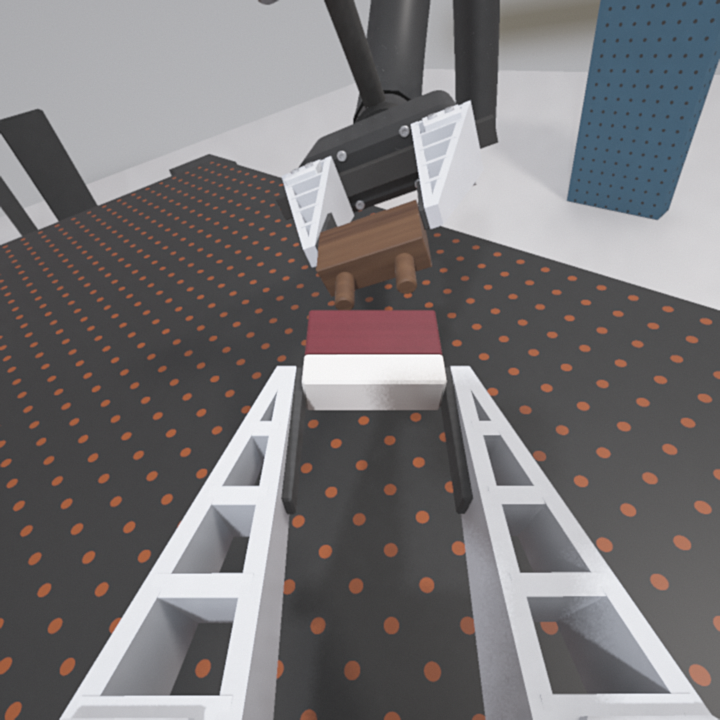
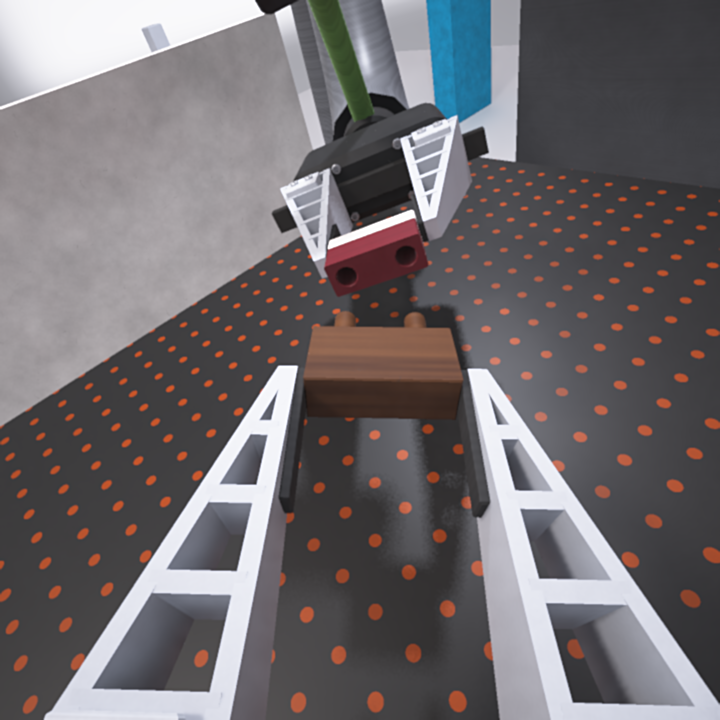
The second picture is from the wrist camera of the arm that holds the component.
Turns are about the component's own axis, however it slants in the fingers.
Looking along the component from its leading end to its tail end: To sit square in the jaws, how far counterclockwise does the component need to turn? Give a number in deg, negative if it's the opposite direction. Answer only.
0

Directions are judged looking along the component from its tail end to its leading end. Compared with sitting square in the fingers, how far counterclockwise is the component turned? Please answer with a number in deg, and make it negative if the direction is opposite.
0
